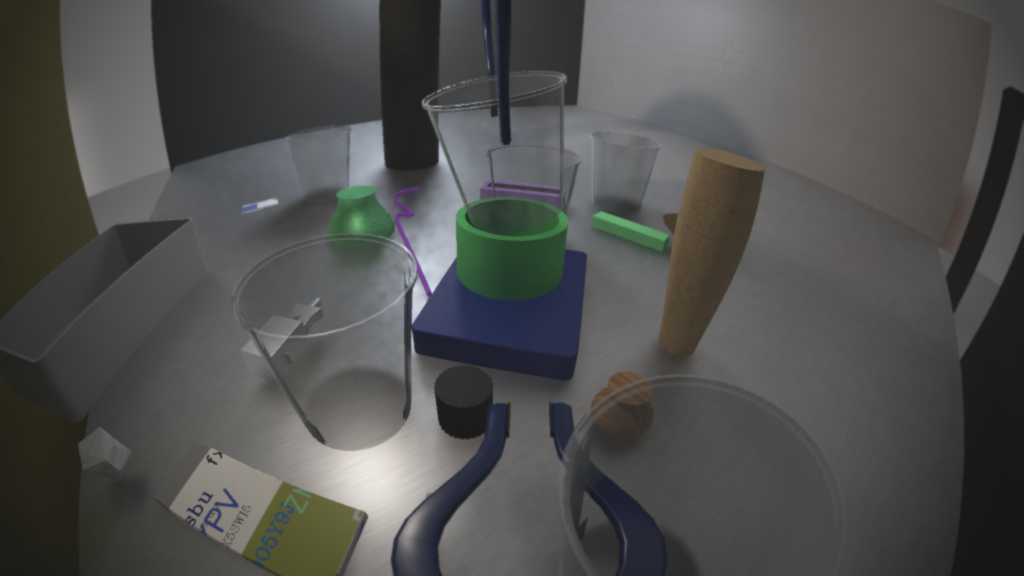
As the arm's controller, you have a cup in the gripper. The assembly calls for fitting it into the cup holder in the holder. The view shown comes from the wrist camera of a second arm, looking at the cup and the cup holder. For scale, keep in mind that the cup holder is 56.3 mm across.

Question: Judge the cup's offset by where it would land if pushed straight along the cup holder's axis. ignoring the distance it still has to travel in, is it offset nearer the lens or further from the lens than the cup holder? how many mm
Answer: nearer the lens, 4.7 mm
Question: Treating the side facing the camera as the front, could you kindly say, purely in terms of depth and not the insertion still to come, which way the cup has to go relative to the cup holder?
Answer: Toward the back
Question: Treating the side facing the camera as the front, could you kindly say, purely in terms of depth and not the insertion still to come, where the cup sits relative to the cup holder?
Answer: In front of it
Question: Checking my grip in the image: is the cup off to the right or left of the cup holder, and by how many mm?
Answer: Right, 2.1 mm
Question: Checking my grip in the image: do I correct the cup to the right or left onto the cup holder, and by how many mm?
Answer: Left, 2.1 mm
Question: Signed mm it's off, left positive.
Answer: -2.1 mm
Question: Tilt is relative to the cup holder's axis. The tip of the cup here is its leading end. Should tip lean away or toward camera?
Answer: toward
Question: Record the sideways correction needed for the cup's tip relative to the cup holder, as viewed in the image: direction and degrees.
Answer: Left, 11.8°
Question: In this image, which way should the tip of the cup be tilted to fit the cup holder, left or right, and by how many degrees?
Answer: Left, 11.8 degrees
